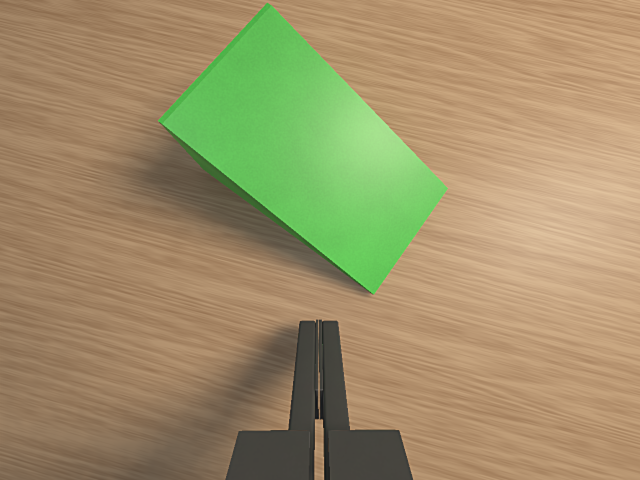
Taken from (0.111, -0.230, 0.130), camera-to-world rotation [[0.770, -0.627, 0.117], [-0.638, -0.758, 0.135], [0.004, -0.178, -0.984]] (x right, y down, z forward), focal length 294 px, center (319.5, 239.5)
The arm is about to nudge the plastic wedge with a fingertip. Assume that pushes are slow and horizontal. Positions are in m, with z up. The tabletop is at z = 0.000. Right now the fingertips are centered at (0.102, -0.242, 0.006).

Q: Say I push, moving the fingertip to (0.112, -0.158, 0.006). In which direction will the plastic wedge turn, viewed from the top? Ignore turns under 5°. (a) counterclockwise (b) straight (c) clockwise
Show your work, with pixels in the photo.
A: The push goes from (318, 331) to (216, 165).
In the photo, it goes mostly up.
The center of mass is at (298, 149). Projected to the push's height, it's at (299, 157).
The push's line passes left of the center of mass.
Pushing up, left of the center of mass, turns it clockwise.
Answer: c
